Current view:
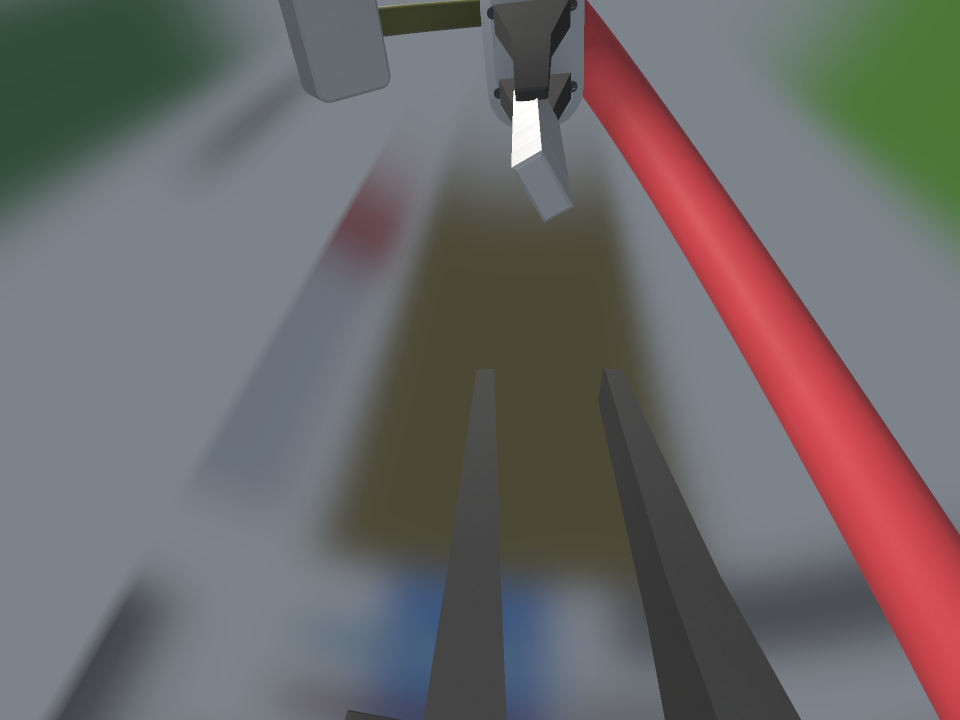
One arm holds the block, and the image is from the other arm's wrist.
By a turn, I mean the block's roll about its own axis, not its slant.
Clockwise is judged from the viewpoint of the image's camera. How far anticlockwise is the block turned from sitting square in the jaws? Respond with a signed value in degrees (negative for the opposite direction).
26
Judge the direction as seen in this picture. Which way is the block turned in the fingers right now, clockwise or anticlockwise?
anticlockwise
